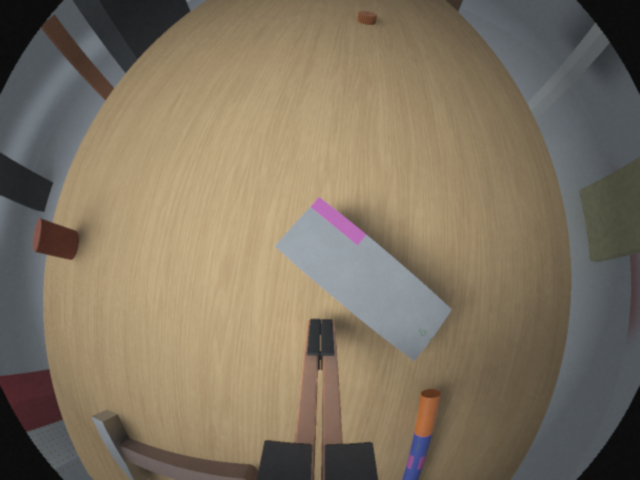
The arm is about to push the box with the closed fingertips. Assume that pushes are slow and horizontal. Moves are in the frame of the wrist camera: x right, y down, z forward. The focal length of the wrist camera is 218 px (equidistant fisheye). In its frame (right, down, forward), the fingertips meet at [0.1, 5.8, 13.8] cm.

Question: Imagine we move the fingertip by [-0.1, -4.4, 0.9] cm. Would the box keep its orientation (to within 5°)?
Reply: No.

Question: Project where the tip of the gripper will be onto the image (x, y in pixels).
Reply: [320, 260]

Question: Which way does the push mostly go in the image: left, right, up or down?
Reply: up

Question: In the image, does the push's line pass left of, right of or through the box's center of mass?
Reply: Left of it
